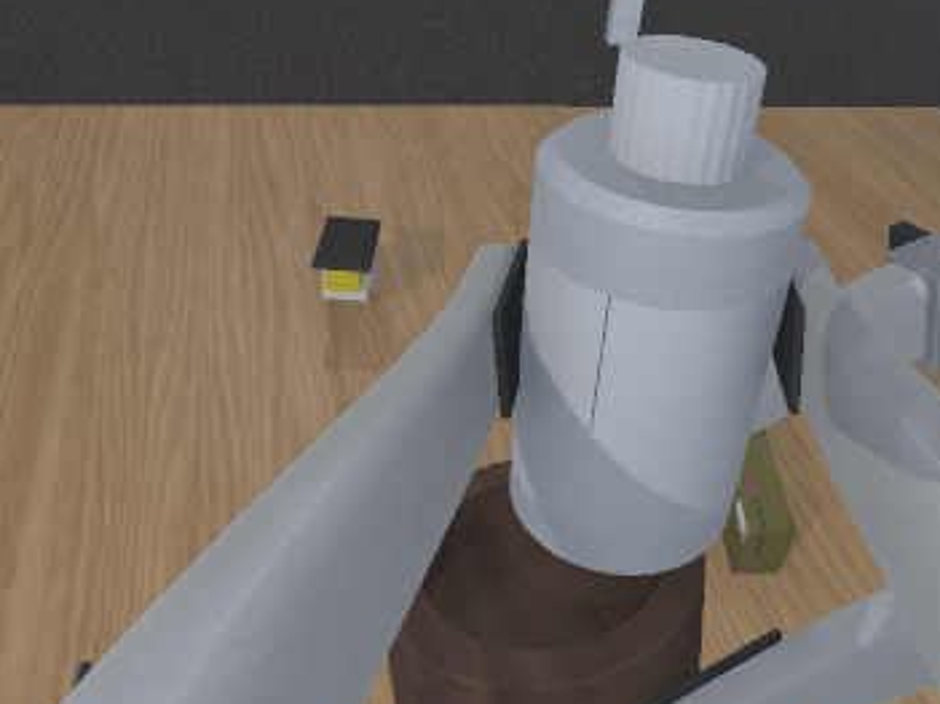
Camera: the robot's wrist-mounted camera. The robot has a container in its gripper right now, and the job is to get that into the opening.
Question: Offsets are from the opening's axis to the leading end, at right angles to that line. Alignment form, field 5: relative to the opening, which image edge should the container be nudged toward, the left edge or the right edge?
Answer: Left edge

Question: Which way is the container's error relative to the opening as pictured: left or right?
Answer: Right

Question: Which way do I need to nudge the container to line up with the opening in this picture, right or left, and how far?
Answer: Left, 11.3 mm

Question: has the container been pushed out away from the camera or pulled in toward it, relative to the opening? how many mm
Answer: pushed out away from the camera, 7.3 mm

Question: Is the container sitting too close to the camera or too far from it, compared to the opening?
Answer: Too far

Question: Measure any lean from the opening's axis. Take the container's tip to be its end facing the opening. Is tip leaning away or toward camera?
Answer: away

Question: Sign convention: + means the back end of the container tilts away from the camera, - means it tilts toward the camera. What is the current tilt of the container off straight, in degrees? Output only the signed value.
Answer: -7

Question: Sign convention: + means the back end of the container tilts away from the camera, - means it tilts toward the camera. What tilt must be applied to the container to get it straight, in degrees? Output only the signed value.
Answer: +7

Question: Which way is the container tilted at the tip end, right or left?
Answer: Left
